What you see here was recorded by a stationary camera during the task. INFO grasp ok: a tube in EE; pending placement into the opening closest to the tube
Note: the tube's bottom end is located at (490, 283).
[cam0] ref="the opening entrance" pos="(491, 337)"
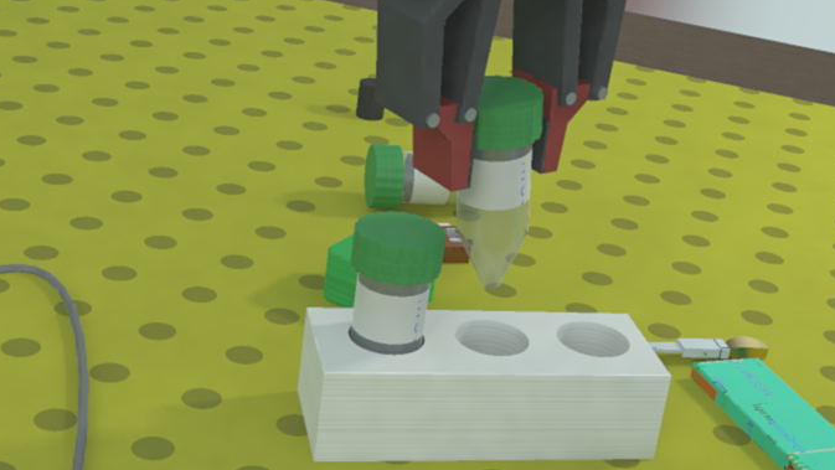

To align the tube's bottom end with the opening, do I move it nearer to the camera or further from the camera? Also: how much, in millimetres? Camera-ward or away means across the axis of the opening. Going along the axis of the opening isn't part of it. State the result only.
Nearer, 3.4 mm
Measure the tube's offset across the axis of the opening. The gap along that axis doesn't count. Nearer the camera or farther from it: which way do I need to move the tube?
Nearer the camera.
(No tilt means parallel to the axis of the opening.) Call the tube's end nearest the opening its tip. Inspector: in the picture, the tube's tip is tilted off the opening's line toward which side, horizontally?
Right
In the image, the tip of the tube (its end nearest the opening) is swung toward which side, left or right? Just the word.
right
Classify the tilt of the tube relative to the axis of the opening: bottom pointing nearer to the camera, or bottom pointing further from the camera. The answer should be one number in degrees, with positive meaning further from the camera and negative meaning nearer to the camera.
6.4
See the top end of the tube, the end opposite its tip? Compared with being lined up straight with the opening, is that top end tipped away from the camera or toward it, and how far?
Toward the camera, 6.4 degrees.
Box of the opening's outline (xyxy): [454, 319, 528, 356]
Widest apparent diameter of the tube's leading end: 18 px
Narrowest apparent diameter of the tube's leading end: 9 px
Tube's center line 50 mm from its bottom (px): (494, 162)
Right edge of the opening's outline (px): (529, 343)
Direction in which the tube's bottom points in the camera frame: [-0.01, 0.89, 0.45]
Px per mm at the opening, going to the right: 2.7
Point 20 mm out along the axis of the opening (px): (499, 289)
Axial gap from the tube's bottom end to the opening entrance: 20.0 mm
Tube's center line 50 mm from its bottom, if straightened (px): (510, 157)
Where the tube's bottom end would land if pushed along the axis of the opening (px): (483, 331)
